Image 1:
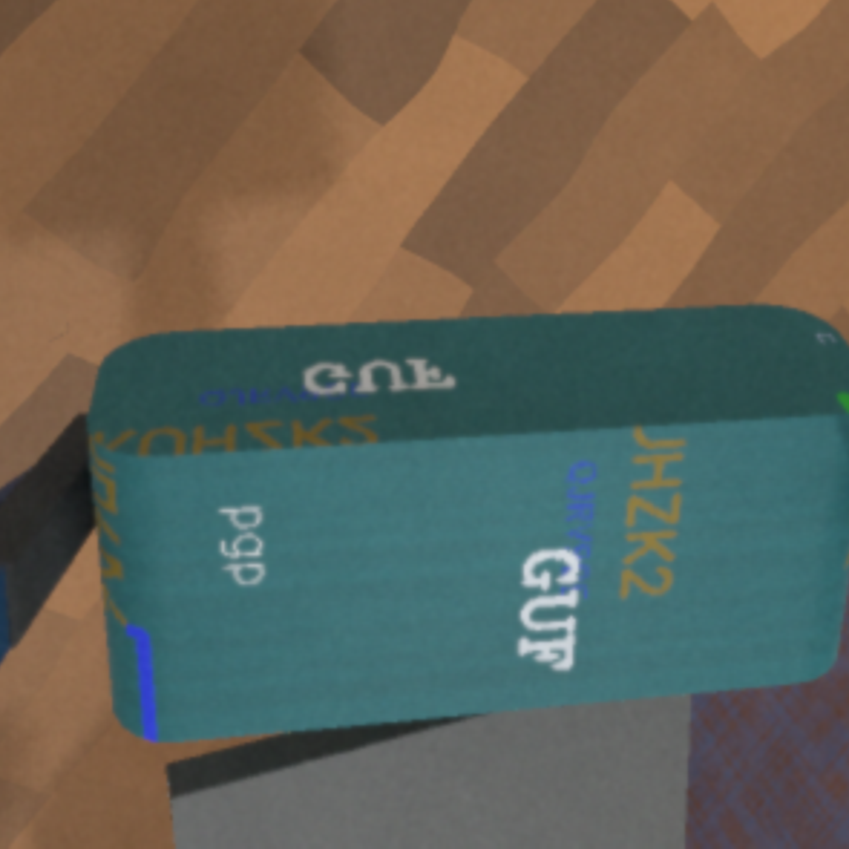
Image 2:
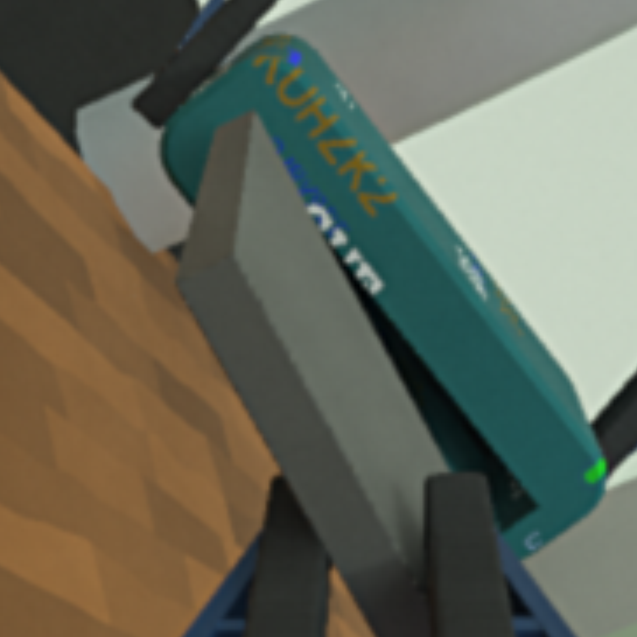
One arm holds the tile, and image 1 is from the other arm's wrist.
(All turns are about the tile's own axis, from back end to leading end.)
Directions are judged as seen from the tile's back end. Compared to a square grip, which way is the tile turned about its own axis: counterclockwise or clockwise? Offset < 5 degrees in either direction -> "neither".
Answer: counterclockwise
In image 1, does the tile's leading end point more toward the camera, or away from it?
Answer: toward
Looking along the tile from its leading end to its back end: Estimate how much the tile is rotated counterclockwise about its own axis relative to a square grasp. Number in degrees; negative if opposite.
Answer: -27
